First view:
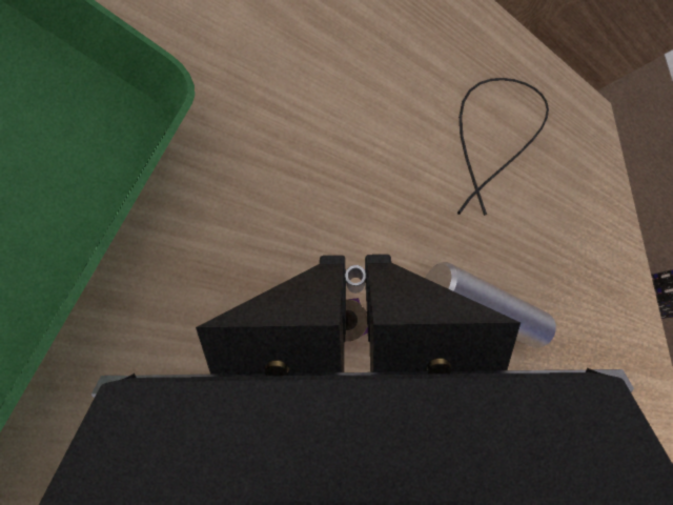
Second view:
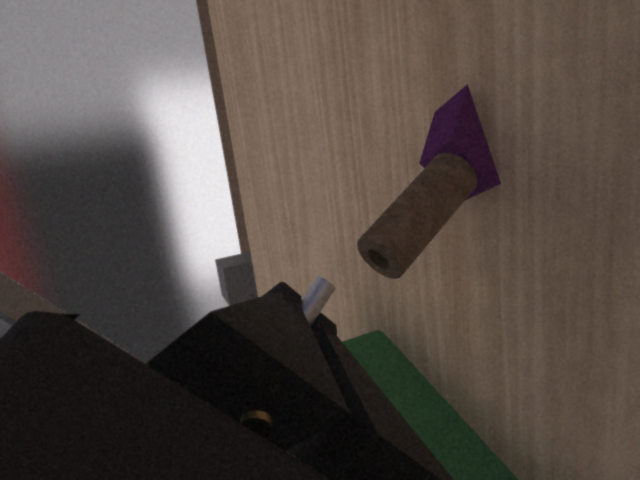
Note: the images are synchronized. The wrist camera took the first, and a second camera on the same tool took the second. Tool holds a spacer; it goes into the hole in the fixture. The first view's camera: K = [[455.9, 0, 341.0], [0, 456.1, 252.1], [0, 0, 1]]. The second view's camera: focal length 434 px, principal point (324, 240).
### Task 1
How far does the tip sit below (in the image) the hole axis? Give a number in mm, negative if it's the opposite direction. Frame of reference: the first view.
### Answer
-11.4

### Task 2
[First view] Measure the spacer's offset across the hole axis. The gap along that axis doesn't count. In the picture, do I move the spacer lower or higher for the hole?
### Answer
Move it lower in the picture.

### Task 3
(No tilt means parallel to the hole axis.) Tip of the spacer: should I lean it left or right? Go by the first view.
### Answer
Left.

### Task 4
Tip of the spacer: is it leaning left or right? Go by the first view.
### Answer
Right.
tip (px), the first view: (355, 284)
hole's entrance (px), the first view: (347, 320)
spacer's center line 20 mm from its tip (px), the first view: (355, 276)
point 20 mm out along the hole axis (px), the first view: (357, 317)
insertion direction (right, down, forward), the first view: [-0.13, 0.18, 0.97]
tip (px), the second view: (326, 282)
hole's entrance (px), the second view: (378, 259)
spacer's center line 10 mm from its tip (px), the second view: (305, 313)
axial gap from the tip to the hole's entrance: 11.2 mm
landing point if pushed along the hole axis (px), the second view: (351, 255)
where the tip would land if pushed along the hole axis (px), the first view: (350, 287)

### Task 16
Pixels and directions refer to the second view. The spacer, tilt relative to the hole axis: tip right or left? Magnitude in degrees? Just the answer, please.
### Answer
left, 8 degrees

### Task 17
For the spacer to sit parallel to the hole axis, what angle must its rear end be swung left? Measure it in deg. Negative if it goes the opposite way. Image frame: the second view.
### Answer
8

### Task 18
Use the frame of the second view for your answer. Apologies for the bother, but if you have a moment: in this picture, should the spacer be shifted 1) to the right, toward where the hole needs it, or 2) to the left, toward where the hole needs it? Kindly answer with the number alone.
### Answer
1

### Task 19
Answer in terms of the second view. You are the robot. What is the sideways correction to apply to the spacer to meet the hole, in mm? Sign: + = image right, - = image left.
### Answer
+6.1 mm
